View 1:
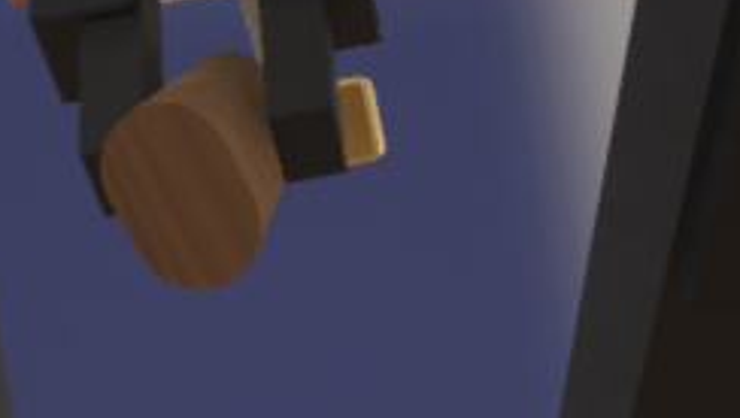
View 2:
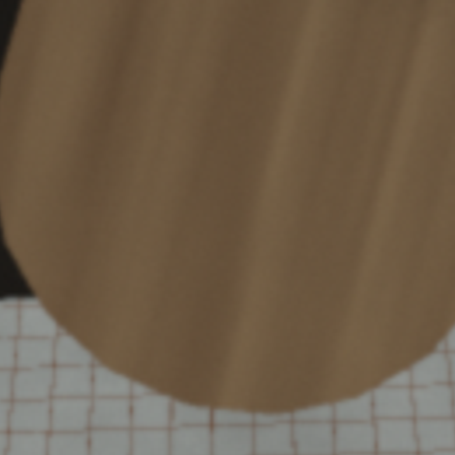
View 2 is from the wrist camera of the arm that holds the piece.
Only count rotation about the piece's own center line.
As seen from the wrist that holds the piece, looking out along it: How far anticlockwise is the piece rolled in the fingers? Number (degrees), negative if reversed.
-17.3
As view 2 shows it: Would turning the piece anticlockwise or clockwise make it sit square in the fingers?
anticlockwise
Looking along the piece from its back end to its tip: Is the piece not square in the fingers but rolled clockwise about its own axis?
yes
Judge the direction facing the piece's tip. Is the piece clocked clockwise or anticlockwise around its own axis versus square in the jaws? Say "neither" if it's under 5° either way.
anticlockwise
